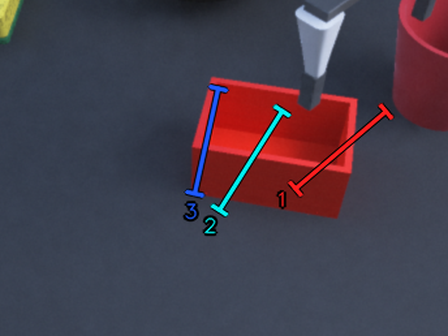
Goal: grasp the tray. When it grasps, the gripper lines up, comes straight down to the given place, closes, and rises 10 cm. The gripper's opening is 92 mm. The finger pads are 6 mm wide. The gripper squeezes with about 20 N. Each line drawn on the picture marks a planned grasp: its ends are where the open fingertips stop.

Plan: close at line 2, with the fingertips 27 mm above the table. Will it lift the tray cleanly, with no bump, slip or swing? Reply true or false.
false
